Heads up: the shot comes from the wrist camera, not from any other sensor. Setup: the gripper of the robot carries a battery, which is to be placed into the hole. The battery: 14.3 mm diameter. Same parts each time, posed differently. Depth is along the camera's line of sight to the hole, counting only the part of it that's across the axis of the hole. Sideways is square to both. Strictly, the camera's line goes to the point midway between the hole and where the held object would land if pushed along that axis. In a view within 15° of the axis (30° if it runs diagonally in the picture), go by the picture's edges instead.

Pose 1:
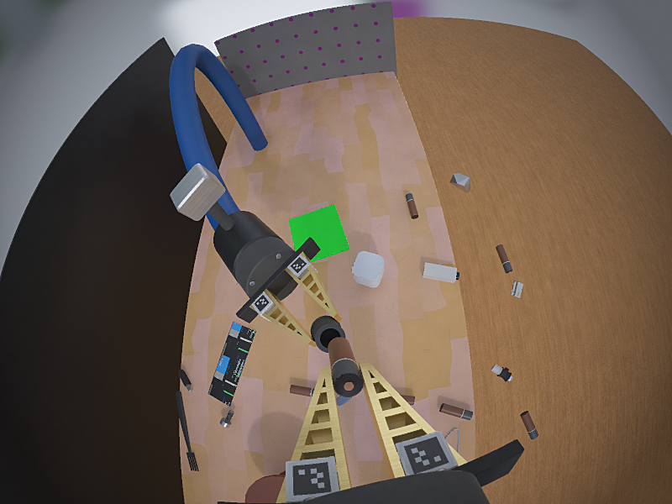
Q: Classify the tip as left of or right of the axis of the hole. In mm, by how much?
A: right, 2.0 mm
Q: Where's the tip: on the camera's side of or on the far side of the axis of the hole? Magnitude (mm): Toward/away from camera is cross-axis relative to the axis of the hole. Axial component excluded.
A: far side, 1.5 mm
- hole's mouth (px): (330, 338)

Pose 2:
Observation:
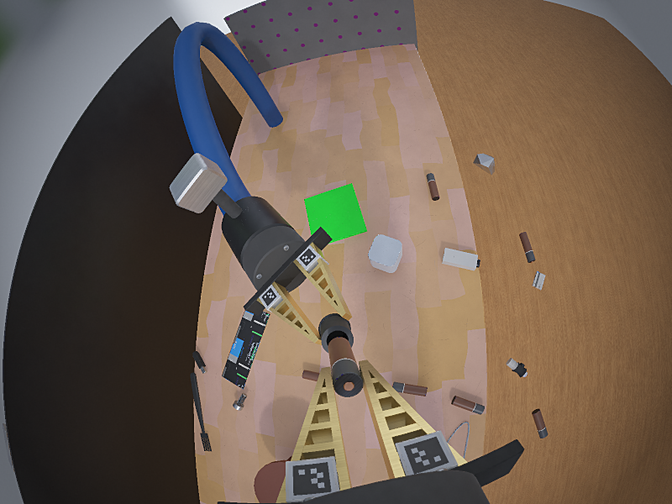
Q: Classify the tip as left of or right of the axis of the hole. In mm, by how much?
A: 0.0 mm
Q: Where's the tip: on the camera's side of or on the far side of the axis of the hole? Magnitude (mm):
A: 0.0 mm
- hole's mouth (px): (337, 340)

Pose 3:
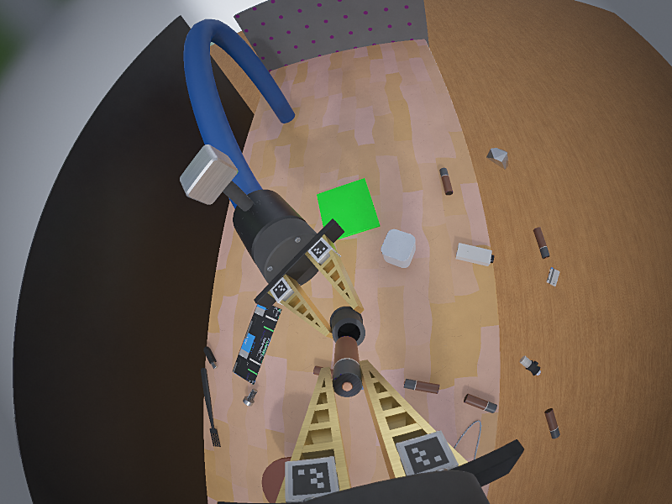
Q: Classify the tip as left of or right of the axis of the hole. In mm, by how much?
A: left, 3.3 mm
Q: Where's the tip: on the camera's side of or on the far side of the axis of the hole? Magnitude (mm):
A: far side, 5.0 mm
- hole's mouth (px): (348, 333)

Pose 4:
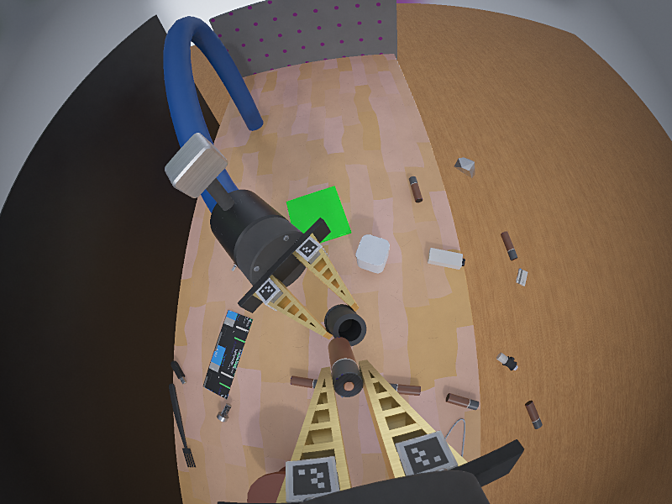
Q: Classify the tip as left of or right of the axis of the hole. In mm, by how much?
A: left, 7.4 mm
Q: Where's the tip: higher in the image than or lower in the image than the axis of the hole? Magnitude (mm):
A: lower, 10.6 mm
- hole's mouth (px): (350, 330)

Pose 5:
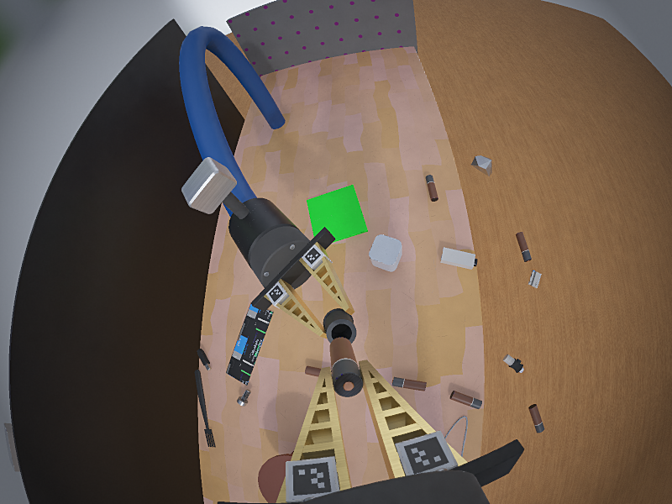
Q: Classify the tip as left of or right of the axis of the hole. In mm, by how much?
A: left, 3.2 mm
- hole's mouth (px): (341, 333)

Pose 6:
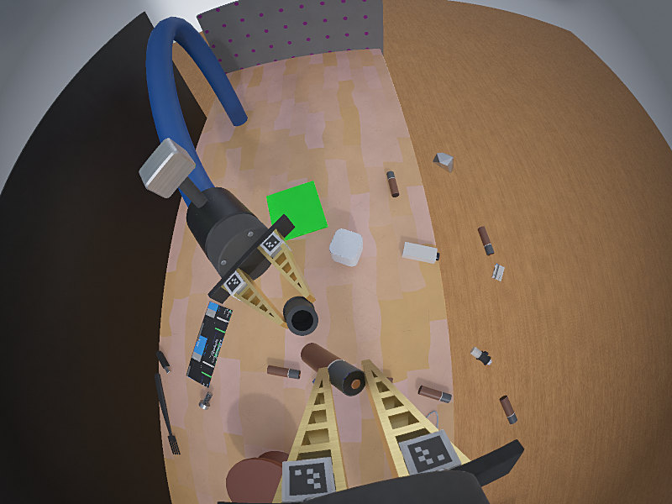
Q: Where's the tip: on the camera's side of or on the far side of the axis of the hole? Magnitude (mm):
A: far side, 15.8 mm
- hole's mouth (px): (302, 320)

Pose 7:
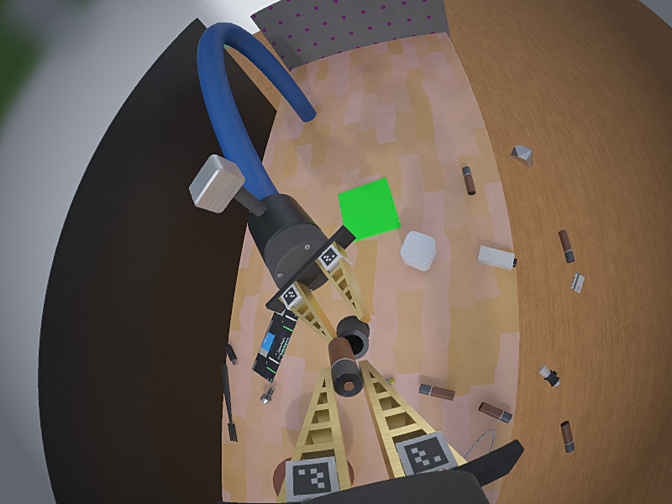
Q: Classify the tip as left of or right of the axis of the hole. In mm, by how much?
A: left, 8.2 mm
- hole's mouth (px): (352, 345)

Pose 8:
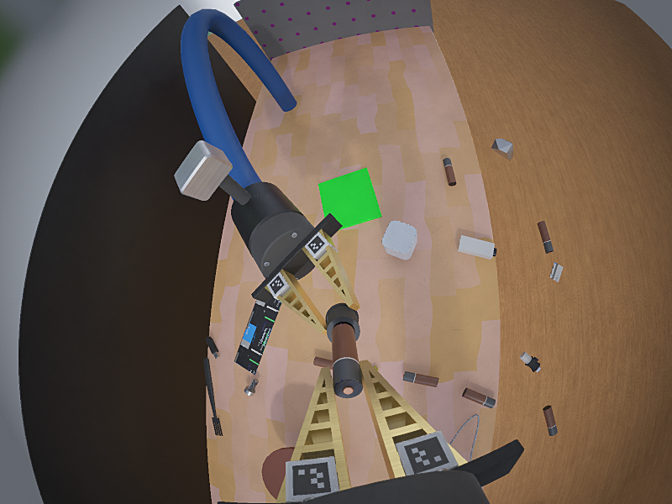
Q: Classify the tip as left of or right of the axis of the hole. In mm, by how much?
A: left, 0.4 mm
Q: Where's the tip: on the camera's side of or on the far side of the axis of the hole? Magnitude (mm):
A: camera's side, 3.2 mm
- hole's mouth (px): (343, 332)
